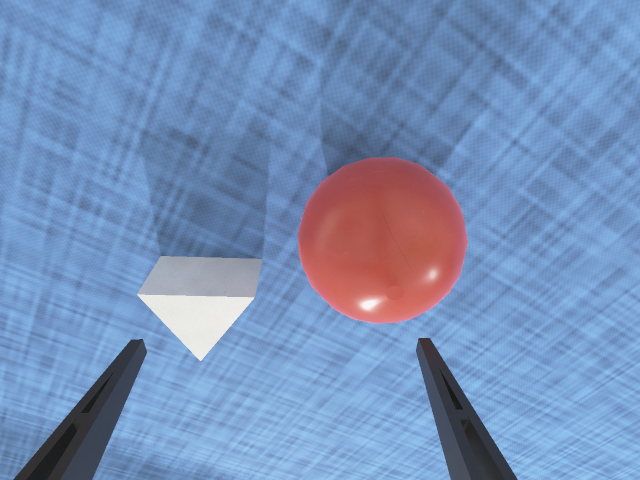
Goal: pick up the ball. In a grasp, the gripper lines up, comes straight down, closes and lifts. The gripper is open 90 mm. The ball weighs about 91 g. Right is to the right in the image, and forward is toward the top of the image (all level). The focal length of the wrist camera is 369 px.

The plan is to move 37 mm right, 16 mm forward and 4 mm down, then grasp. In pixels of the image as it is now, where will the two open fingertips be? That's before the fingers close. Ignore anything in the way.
[256, 299] and [535, 298]

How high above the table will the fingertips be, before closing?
70 mm

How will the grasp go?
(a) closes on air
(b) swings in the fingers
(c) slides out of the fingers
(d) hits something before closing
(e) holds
a

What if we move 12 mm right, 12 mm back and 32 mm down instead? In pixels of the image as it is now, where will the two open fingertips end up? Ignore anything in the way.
[209, 307] and [422, 306]

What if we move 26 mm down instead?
[171, 294] and [401, 293]
